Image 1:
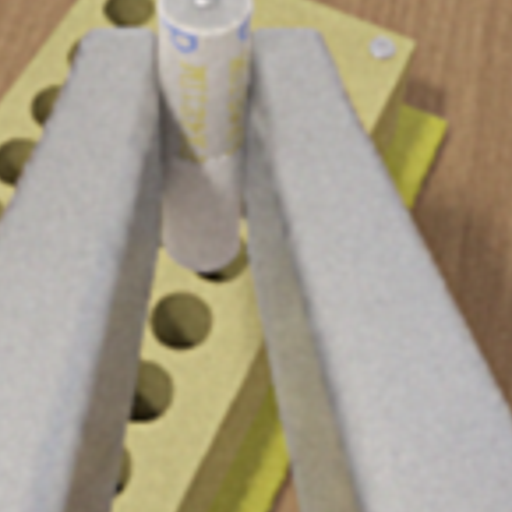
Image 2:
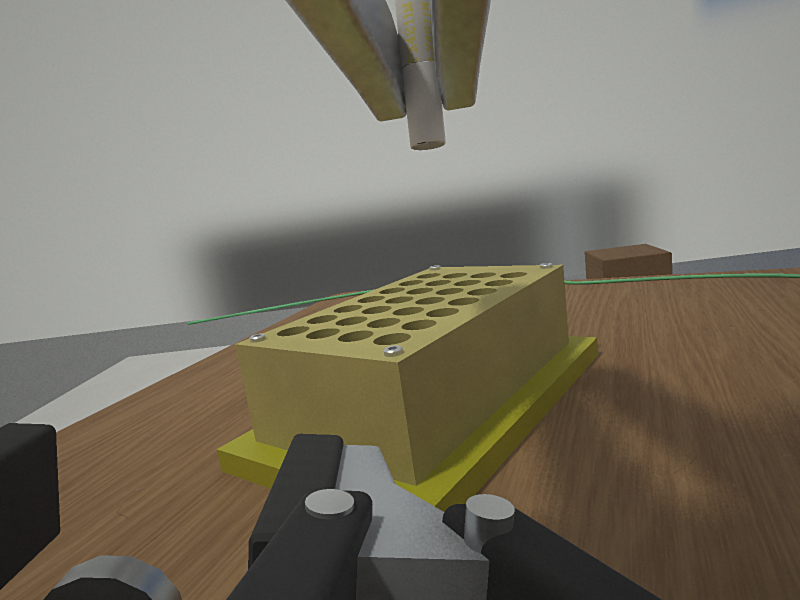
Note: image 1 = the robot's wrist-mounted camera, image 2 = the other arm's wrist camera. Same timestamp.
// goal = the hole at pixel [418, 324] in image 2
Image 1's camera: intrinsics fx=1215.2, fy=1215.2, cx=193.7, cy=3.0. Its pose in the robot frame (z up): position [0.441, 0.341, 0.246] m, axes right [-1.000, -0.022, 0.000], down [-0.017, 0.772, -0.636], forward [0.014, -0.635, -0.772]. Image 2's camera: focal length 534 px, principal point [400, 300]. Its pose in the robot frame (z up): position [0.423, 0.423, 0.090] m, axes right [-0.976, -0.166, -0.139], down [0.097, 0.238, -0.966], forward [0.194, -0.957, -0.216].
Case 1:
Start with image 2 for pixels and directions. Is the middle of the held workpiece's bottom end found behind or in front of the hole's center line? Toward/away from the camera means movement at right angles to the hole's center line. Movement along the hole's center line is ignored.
in front
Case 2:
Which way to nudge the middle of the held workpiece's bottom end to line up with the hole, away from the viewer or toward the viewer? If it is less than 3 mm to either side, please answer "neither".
neither
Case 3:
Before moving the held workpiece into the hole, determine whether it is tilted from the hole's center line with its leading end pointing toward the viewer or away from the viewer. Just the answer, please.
toward
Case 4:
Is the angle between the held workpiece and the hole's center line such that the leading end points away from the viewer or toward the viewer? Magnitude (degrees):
8° toward
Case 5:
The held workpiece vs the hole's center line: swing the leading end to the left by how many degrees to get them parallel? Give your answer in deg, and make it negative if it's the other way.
-1
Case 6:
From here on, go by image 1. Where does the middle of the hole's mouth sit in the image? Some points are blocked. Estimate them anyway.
[141, 391]
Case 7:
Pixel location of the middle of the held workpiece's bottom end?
[201, 241]
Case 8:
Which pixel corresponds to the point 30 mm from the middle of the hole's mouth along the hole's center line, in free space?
[134, 313]
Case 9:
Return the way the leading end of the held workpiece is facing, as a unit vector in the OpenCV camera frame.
[0.00, 0.74, 0.67]
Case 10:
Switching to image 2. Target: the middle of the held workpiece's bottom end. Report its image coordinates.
[428, 146]
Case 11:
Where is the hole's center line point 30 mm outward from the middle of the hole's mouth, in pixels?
[406, 231]
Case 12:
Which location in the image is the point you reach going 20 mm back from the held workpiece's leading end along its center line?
[420, 76]
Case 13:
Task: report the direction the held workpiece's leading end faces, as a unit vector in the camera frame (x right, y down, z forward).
[0.11, 0.99, 0.07]
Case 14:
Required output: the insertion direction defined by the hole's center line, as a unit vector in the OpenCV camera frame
[0.14, 0.97, 0.22]
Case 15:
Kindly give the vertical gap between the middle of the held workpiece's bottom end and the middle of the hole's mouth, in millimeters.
53.8
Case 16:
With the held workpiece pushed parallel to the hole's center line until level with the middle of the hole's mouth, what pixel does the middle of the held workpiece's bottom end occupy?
[450, 322]
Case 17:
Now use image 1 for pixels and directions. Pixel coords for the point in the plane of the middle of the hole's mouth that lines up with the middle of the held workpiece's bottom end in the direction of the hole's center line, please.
[200, 394]
